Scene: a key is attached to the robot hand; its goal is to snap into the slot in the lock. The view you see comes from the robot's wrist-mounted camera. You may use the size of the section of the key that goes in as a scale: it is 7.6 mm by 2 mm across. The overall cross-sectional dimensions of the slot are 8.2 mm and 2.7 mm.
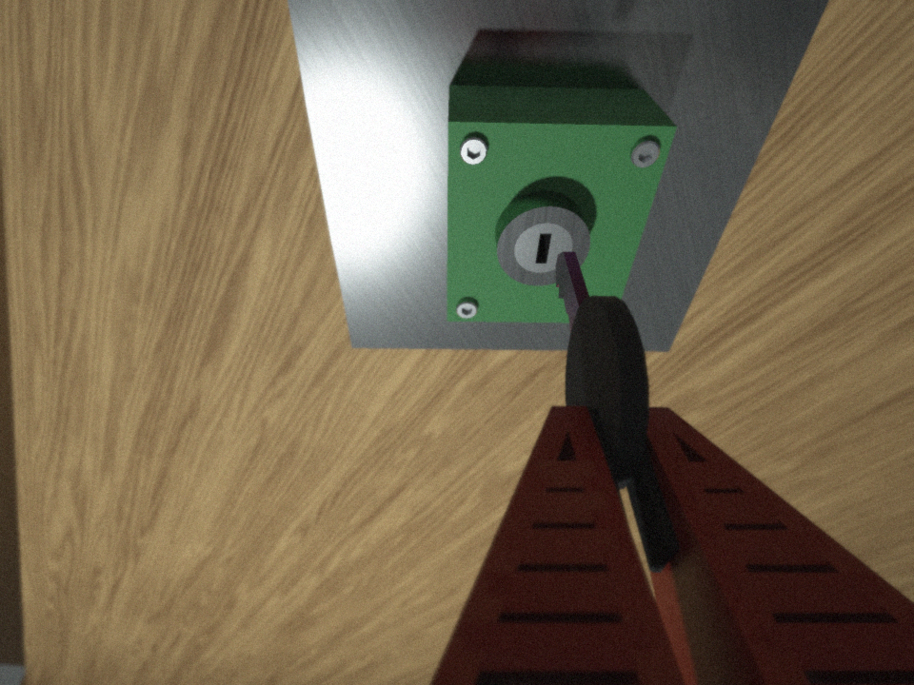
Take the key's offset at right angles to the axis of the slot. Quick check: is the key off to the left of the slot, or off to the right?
It's off to the right.
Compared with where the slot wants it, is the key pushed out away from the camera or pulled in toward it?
Pulled in
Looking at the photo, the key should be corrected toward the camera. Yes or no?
No
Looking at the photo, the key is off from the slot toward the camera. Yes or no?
Yes
